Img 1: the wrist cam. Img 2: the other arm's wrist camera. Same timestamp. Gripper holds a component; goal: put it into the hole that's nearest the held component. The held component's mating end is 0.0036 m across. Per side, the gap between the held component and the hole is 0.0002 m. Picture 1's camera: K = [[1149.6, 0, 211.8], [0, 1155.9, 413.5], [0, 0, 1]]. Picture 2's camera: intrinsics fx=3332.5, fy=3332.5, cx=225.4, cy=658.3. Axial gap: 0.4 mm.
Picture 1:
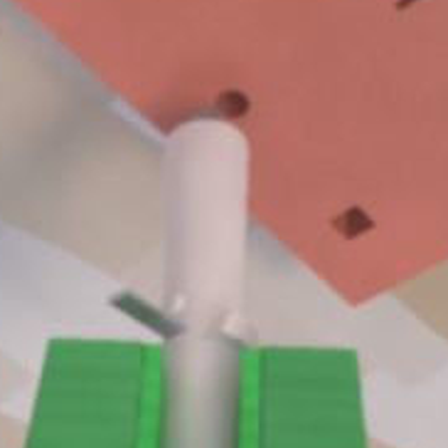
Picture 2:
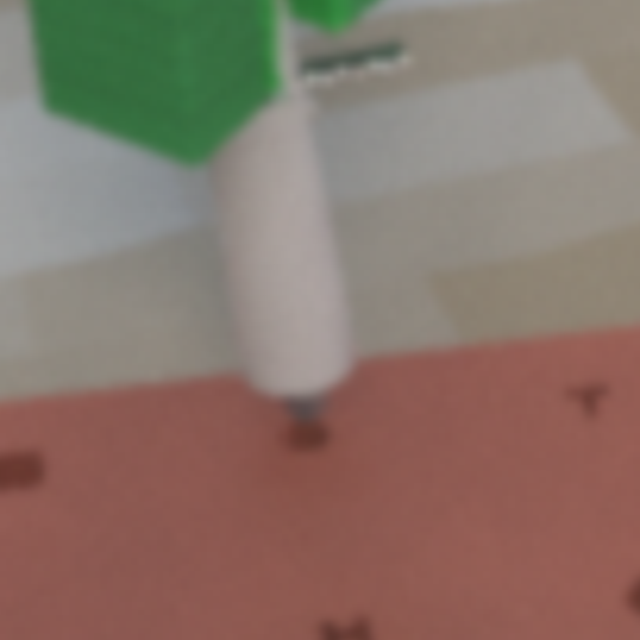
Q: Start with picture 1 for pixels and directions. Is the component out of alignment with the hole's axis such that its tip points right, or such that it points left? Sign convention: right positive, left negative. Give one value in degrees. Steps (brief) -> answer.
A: Tip at [206, 116]
30 mm back along its center line: [202, 334]
If it were straight, that would be at [194, 313]
The difference has a component of 8.8 px right
At about 9.9 px/mm, that's 8.8 / 9.9 = 0.9 mm
Its rear end leans asin(0.9 / 30) = 2° that way, so its tip points left
Answer: -2
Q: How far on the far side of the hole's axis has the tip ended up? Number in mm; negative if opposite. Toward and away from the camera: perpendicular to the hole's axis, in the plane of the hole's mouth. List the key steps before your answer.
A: Picture 1: tip at [206, 116], hole at [231, 104]
Picture 2: tip at [308, 407], hole at [304, 436]
Let g be the gap along the axis, d the offset away from picture 1's camera, and s the offset to the right in picture 1
s ≈ -2.8 mm
In picture 1 it looks 1.4 mm out along the axis: 0.62 g + 0.78 d + 0.01 s = 1.4
In picture 2 it looks 0.4 mm across the axis (right is positive): -0.8 d - 0.6 s = 0.4
Solving: g = 0.3 mm, d = 1.6 mm
Answer: 1.6
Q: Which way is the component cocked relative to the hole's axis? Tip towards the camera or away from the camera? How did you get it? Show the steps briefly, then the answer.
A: If it were straight, the component would be seen about 39° from end-on
It's seen about 46° from end-on
Its rear end leans 46 - 39 = 7° away from the camera, so its tip points towards the camera
Answer: Towards
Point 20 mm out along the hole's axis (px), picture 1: [226, 229]
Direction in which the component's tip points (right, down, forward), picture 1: [0.01, -0.87, 0.50]
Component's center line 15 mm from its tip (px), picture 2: [280, 261]
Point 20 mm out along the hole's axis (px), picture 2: [295, 243]
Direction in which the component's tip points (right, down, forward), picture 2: [0.16, 0.72, 0.68]
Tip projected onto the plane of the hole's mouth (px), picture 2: [308, 410]
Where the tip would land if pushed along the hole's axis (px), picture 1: [207, 114]
